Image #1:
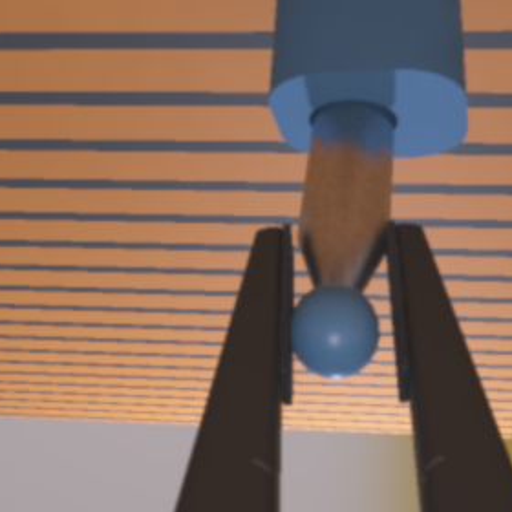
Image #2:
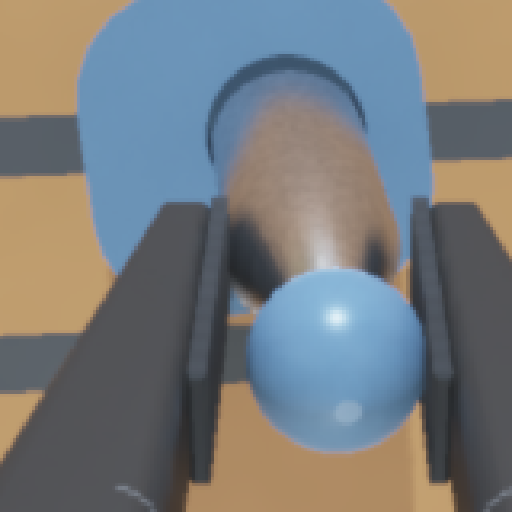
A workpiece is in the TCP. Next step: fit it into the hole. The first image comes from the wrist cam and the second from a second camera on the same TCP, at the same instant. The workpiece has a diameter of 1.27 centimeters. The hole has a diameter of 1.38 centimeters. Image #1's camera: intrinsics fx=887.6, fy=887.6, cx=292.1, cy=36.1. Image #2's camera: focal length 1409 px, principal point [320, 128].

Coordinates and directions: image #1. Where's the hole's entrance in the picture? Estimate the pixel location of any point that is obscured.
[353, 121]

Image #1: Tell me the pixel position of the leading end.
[353, 132]

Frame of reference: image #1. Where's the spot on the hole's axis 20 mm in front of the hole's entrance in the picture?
[351, 246]

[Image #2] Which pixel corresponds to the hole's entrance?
[286, 135]

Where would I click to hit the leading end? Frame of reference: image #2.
[287, 138]

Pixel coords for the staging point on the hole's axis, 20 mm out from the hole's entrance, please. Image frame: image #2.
[296, 168]

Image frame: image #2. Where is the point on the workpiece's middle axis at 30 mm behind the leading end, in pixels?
[329, 325]

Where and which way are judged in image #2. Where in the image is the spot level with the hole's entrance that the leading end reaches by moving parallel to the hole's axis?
[286, 135]

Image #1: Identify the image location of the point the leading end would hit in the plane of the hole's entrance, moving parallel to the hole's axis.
[353, 121]

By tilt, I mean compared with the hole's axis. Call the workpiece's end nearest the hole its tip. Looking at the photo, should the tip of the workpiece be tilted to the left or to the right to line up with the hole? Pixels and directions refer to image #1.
To the left.

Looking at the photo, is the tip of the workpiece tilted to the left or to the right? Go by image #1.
To the right.

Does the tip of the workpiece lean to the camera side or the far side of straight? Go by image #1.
It leans to the far side, by 17°.

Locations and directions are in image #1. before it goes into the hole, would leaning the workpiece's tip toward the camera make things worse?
no
